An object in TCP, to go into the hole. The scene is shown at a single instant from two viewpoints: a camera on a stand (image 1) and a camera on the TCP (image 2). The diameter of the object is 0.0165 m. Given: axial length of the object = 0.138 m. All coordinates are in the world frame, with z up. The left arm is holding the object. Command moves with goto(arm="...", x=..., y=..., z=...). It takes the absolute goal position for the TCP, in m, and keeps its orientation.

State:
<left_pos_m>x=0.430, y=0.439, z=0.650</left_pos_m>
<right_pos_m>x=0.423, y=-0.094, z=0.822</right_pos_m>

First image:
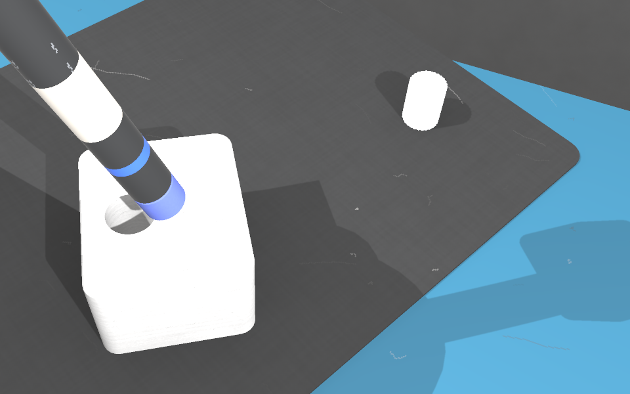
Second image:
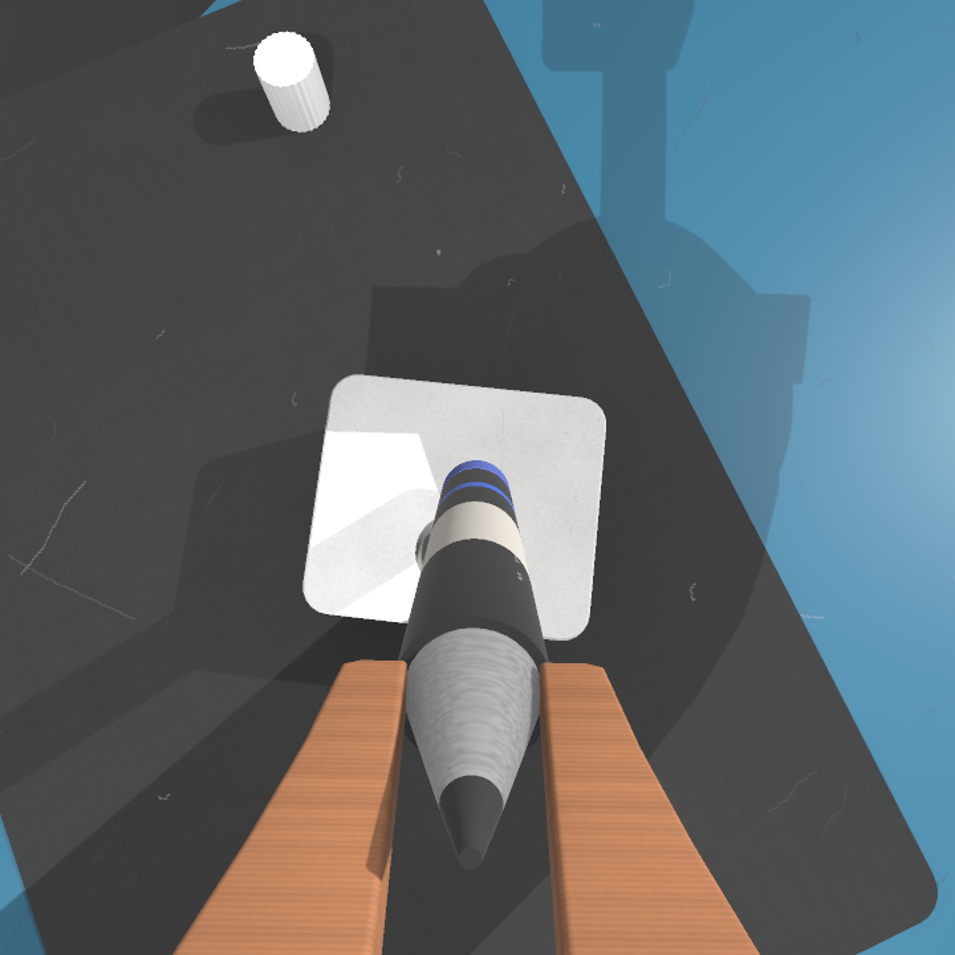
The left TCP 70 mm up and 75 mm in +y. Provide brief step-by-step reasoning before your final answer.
Now at x=0.430, y=0.439, z=0.650
Move by x=0.000, y=0.075, z=0.070
x: 0.430 + 0.000 = 0.430
y: 0.439 + 0.075 = 0.514
z: 0.650 + 0.070 = 0.720
So: goto(arm="left", x=0.430, y=0.514, z=0.720)
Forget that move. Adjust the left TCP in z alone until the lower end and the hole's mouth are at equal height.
goto(arm="left", x=0.430, y=0.439, z=0.640)
